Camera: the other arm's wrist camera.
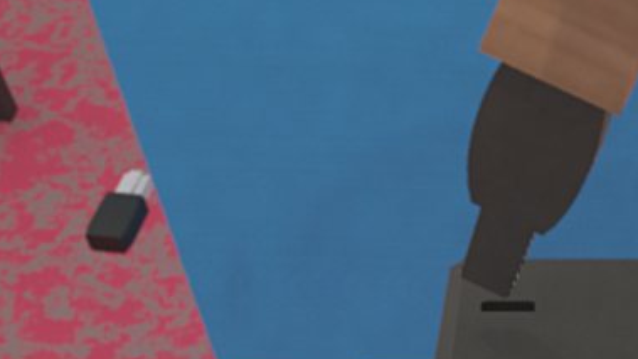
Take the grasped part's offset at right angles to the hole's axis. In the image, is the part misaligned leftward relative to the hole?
Yes
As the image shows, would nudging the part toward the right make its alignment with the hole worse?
No
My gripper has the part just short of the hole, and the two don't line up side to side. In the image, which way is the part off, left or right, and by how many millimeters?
Left, 1.8 mm
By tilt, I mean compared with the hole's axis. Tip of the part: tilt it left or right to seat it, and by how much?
Right by 14°
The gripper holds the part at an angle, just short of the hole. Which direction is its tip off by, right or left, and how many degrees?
Left, 14 degrees
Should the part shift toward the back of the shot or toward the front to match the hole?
Toward the back
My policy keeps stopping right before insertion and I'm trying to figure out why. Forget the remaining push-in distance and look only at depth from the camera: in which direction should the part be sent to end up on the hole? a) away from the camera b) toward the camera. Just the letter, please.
a
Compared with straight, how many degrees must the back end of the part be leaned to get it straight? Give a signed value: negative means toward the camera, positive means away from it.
+25°
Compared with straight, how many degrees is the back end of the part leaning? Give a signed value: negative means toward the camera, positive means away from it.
-25°
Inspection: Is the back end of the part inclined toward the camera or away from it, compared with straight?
The back end is inclined 25° toward the camera.
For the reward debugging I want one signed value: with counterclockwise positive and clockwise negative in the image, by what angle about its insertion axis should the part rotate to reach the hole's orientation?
17°
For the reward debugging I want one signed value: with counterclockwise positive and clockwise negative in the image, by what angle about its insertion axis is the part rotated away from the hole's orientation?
-17°
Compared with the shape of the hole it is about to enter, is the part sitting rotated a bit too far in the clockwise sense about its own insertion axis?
Yes
